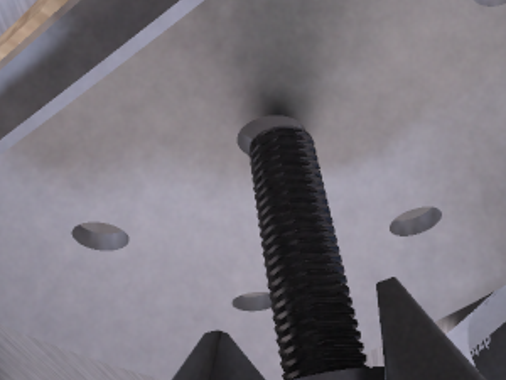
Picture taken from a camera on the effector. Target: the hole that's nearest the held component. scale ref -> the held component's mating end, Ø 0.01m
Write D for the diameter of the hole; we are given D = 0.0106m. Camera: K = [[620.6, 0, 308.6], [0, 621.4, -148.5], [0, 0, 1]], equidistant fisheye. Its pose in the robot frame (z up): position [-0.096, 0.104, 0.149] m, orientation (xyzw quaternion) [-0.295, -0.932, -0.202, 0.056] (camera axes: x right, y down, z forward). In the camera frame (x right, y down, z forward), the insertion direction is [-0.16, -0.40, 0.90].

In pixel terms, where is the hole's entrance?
(271, 138)

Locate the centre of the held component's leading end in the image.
(281, 145)

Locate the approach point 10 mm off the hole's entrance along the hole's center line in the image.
(280, 190)

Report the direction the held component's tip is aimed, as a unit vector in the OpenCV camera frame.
[-0.17, -0.39, 0.91]

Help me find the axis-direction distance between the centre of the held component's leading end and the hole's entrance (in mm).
1.6 mm

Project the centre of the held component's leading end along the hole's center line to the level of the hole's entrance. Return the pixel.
(279, 137)

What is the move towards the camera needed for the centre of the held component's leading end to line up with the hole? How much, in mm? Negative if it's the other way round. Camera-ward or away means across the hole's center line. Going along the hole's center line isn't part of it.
0.1

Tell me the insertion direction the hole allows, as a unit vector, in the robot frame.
[-0.09, -0.01, -1.00]

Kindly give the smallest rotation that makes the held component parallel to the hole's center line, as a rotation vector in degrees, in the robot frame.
[0, 1, 0]

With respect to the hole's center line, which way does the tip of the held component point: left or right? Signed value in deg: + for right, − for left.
0

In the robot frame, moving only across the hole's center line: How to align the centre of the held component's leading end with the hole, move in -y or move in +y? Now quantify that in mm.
-y, 0.7 mm

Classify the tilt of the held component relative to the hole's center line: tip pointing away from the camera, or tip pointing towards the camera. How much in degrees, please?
away, 1°

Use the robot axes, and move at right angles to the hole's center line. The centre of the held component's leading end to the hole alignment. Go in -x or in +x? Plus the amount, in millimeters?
+x, 1.0 mm

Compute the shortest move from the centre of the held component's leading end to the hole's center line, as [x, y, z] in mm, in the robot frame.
[1.0, -0.7, -0.1]

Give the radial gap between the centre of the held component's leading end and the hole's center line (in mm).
1.2 mm
